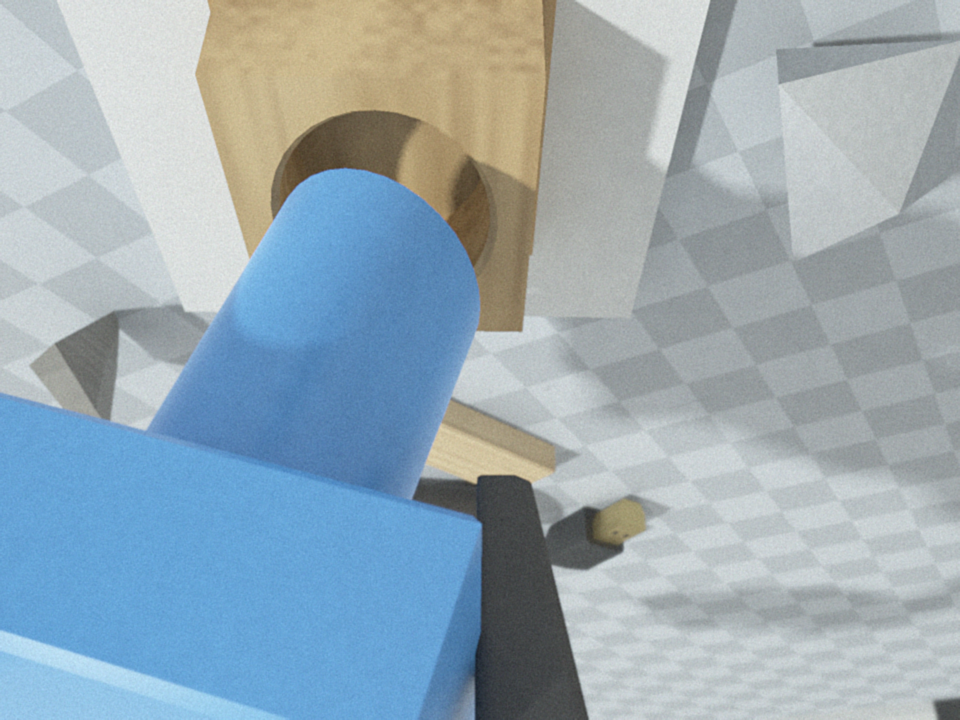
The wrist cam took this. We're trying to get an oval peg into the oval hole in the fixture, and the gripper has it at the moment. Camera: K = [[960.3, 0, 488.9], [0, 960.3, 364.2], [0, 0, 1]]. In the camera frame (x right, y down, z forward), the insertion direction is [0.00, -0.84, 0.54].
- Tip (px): (381, 276)
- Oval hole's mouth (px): (385, 224)
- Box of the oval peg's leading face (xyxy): [290, 170, 472, 362]
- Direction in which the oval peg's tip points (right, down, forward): [0.28, -0.76, 0.59]
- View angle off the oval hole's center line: 49 deg
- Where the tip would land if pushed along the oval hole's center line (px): (385, 224)
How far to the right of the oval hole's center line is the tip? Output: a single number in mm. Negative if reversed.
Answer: 0.0
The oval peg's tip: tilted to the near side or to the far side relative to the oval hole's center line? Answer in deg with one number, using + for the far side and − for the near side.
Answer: 3
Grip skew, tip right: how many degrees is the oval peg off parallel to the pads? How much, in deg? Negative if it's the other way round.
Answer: 16
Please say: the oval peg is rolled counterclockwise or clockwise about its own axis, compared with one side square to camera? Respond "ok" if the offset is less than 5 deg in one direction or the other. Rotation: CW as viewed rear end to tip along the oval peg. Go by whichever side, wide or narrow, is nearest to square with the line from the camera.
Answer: Counterclockwise
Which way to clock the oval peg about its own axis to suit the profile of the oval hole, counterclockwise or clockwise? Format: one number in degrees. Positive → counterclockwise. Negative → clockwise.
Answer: -1
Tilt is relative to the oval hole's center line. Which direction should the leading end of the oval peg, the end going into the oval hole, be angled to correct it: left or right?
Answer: left
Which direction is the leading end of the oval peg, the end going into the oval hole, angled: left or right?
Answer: right
